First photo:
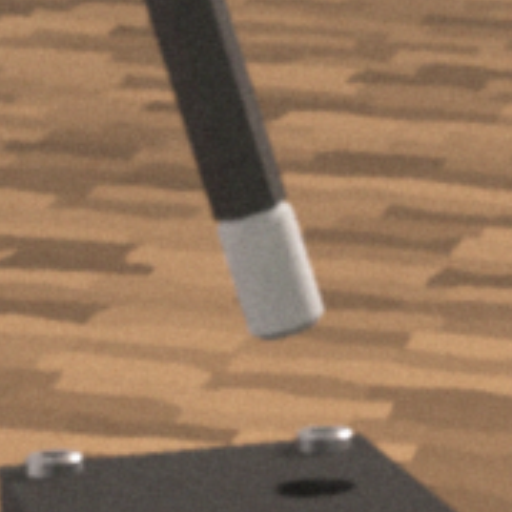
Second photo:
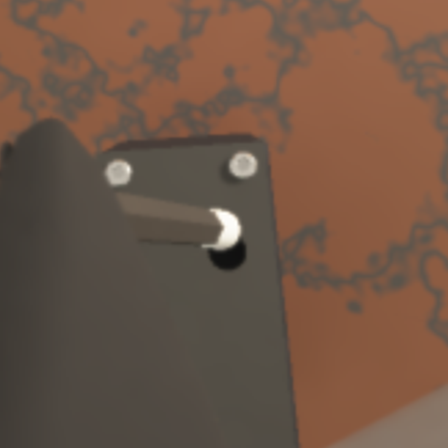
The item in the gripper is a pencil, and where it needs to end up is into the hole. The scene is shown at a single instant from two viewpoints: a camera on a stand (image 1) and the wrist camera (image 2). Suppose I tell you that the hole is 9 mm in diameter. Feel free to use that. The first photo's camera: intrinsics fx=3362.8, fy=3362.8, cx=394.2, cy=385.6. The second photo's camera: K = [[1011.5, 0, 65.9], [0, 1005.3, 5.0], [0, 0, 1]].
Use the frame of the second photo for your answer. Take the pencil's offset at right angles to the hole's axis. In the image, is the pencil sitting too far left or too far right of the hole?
Left
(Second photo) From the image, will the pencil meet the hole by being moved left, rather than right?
No
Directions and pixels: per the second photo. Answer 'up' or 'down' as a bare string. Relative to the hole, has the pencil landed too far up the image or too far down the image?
up
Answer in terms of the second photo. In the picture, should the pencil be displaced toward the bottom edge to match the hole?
Yes
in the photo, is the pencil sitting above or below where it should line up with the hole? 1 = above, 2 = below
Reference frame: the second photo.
1
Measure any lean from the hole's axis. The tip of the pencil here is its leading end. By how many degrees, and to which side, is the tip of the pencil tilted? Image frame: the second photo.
14.8° to the right
